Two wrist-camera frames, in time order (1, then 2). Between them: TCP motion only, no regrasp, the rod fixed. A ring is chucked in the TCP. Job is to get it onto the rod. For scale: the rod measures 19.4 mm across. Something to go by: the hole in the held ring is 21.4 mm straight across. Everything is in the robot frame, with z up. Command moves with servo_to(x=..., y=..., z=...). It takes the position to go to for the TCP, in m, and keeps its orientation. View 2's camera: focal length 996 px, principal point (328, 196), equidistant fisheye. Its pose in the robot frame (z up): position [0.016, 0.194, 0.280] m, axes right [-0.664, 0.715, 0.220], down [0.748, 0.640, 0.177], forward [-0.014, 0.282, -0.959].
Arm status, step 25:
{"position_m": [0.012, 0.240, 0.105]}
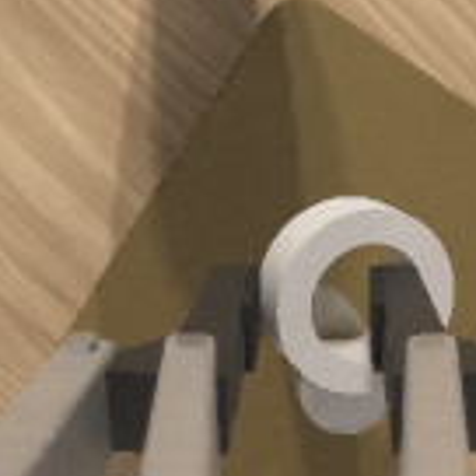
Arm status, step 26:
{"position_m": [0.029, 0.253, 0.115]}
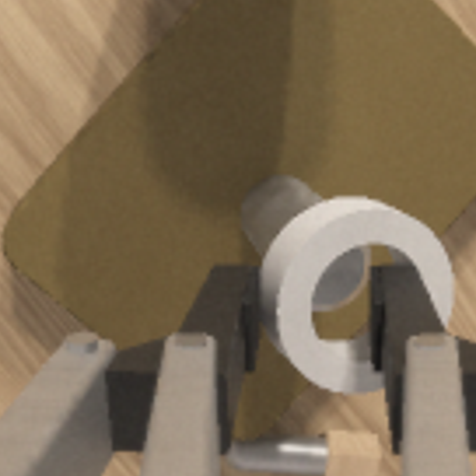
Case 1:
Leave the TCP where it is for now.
servo_to(x=0.029, y=0.253, z=0.115)
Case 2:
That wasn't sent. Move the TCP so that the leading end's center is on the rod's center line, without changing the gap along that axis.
servo_to(x=0.029, y=0.253, z=0.115)
